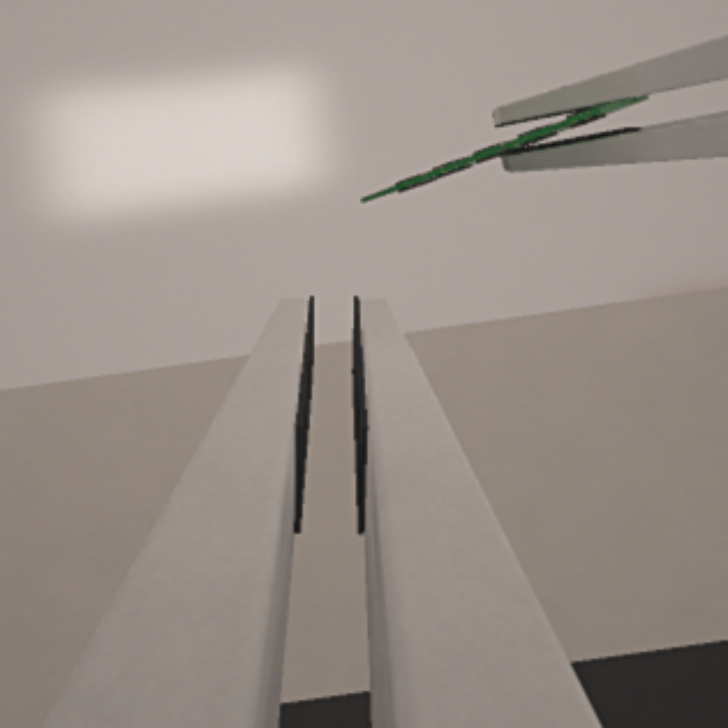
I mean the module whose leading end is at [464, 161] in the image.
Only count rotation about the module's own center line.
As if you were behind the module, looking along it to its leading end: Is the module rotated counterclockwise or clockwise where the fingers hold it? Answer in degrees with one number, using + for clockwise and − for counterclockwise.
11

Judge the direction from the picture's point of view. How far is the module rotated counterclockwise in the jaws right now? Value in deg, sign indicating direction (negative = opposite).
11
